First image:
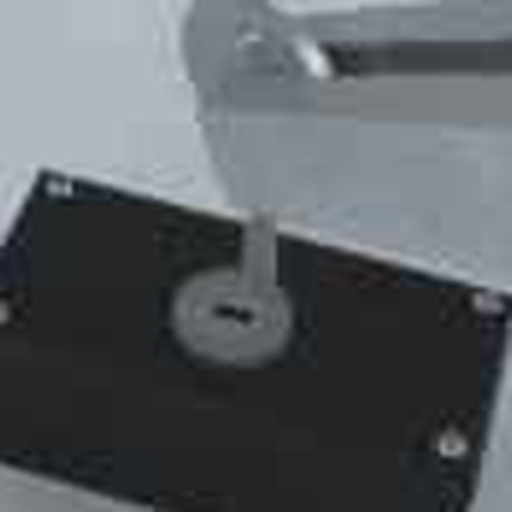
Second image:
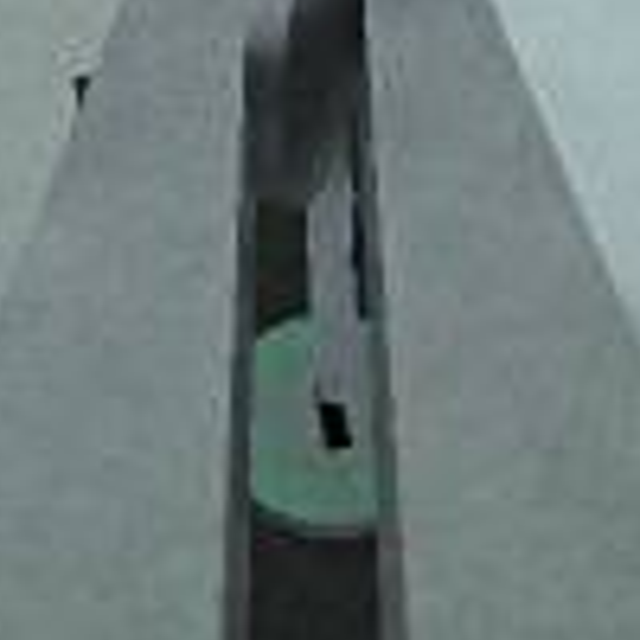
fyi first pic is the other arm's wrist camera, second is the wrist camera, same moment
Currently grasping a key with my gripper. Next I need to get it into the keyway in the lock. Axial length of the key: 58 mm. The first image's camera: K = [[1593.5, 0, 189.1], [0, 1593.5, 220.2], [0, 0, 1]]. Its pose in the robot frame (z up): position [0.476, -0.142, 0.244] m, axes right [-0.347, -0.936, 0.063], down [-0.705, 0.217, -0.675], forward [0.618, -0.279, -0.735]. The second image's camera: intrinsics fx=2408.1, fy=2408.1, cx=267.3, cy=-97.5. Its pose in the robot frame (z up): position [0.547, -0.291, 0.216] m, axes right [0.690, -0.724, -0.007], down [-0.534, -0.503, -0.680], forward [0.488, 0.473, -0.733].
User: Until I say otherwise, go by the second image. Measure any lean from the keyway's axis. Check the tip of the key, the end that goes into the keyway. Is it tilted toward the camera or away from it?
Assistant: Toward the camera
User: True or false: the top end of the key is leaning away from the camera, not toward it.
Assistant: True
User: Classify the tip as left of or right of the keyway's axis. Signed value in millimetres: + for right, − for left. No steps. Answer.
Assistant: 1
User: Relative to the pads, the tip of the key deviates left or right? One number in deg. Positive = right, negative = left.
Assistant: 2
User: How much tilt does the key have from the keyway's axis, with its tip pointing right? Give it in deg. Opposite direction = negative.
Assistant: 3
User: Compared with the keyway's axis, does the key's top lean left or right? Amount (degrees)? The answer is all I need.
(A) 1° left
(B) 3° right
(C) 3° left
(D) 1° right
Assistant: C
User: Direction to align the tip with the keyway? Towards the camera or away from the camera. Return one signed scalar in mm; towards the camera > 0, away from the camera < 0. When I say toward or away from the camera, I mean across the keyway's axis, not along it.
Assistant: -4
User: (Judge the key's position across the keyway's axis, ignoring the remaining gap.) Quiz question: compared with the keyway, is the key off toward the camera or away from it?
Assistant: Toward it
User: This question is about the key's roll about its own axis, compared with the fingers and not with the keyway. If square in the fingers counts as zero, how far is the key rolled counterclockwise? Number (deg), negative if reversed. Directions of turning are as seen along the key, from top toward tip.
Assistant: -18
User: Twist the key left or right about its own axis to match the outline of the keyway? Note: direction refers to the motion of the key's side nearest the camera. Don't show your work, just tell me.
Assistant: Right
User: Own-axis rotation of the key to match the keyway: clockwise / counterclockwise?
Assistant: Counterclockwise
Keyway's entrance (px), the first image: [232, 313]
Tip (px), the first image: [259, 283]
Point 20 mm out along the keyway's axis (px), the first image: [243, 233]
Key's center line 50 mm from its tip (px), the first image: [258, 52]
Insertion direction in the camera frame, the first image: [-0.06, 0.67, 0.74]
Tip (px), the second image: [340, 394]
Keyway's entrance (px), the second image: [332, 415]
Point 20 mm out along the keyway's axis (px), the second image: [335, 282]
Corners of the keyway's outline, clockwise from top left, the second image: [312, 384], [339, 380], [352, 447], [325, 451]
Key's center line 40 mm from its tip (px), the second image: [324, 46]
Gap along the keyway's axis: 9 mm
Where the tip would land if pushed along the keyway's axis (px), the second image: [338, 454]
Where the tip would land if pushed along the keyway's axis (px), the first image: [253, 320]
